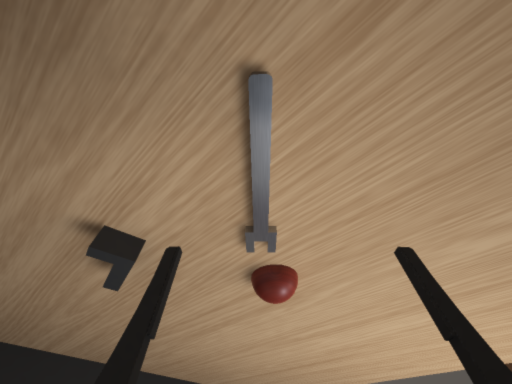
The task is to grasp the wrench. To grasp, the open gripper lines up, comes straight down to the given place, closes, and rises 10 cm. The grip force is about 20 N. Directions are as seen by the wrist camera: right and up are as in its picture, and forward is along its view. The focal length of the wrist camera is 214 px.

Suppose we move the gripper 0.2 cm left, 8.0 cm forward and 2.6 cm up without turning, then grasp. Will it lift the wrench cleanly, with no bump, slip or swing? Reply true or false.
false

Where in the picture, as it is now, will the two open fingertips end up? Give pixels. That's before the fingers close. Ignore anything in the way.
(212, 192) and (329, 191)
